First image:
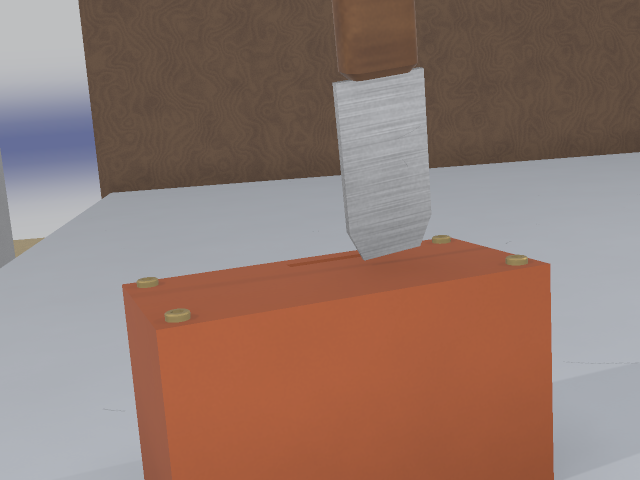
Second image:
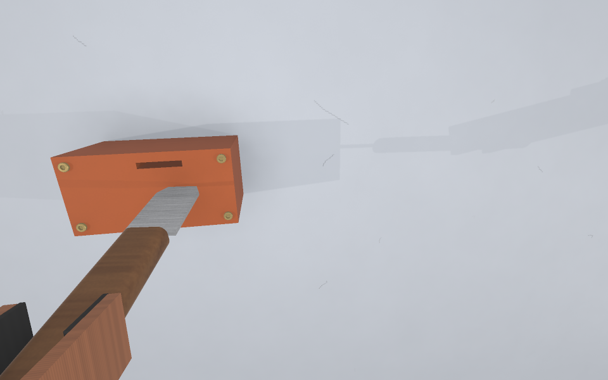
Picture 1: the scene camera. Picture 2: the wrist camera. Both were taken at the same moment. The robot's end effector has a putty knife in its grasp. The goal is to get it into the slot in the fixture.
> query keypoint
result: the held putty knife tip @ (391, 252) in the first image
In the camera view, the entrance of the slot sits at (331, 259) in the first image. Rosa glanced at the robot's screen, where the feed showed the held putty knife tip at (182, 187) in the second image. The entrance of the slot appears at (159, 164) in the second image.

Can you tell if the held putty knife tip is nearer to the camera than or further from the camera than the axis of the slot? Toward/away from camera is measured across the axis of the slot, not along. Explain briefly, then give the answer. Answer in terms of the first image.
The first image: tip at (391, 252), slot at (331, 259)
The second image: tip at (182, 187), slot at (159, 164)
Let g be the gap along the axis, d the offset away from the first image's camera, and s the offset to the right in the first image
s ≈ 15.6 mm
In the first image it looks 0.7 mm out along the axis: 0.98 g + 0.2 d - 0.01 s = 0.7
In the second image it looks -1.4 mm out along the axis: 0.38 g - 0.76 d - 0.52 s = -1.4
Solving: g = 2.4 mm, d = -7.6 mm
So: nearer
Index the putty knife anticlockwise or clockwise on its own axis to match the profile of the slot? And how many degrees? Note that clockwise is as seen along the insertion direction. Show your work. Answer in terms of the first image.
Across its tip, its midline runs from (363, 259) to (419, 245)
Matched to the slot, that would run from (363, 259) to (419, 245)
So it's rolled about 0°
So: 0°
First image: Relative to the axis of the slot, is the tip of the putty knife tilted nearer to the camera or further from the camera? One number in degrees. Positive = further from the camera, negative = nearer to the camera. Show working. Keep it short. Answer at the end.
If it were straight, the putty knife would be seen about 79° from end-on
It's seen about 68° from end-on
Its rear end leans 79 - 68 = 11° nearer to the camera, so its tip points further from the camera
So: 11
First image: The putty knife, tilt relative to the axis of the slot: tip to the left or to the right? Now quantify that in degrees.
right, 2°
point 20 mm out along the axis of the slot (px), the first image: (326, 184)
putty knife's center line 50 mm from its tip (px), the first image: (377, 52)
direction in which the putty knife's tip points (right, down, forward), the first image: [0.10, 0.93, 0.36]
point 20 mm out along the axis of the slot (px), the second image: (146, 173)
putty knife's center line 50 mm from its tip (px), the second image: (143, 241)
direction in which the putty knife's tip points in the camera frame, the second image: [-0.04, -0.47, 0.88]
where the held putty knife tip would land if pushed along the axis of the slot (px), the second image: (183, 185)
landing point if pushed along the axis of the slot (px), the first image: (392, 262)
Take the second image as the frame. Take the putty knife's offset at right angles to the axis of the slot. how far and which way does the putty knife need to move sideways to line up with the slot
11.5 mm left
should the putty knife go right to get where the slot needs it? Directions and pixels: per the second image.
no
